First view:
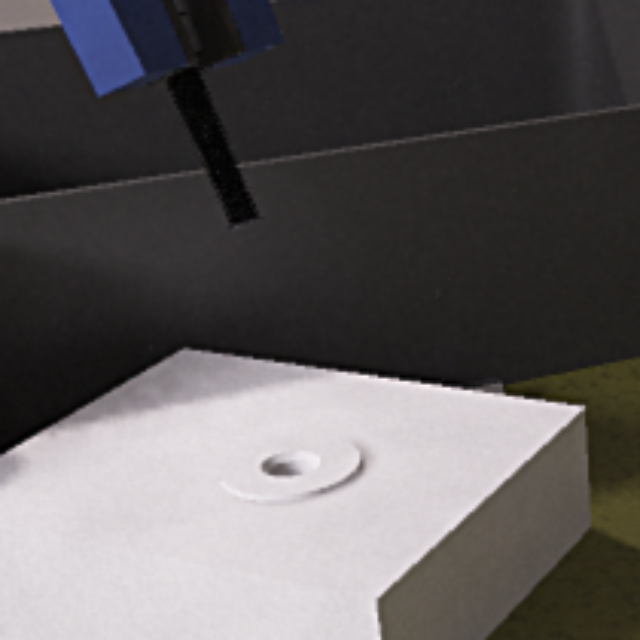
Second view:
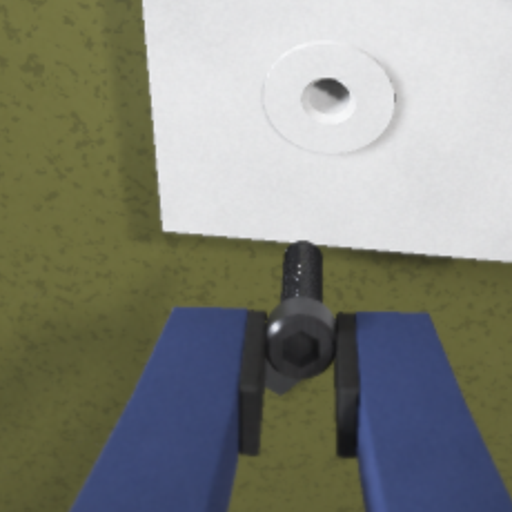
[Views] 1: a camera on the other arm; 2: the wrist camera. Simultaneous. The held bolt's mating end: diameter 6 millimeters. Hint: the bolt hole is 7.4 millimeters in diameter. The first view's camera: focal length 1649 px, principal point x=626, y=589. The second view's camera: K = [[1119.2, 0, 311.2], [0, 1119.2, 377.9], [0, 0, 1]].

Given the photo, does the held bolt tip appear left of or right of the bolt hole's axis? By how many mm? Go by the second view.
left, 1 mm
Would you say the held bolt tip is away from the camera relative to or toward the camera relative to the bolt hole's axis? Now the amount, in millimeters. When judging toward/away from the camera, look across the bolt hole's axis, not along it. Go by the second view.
toward, 1 mm
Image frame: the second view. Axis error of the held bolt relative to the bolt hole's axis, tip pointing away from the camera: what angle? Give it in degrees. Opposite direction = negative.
22
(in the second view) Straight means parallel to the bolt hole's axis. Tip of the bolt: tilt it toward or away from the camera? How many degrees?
Toward, 22°
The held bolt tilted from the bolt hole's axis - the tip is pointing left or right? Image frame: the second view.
left
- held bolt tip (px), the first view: x=246, y=224
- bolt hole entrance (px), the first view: x=290, y=463
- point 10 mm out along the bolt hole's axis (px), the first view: x=281, y=407
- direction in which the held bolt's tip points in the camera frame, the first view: [0.35, 0.90, 0.27]
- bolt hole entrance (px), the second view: x=328, y=101
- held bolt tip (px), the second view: x=302, y=257
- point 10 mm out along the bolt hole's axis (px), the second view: x=323, y=136
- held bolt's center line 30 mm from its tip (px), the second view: x=300, y=346
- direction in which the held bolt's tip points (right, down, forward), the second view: [0.00, -0.47, 0.88]
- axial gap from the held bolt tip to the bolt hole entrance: 40 mm
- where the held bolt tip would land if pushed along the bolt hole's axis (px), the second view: x=325, y=97
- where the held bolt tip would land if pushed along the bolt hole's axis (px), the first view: x=284, y=464
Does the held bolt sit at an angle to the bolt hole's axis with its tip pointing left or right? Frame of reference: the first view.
right
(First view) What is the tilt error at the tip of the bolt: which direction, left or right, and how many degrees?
Right, 15°
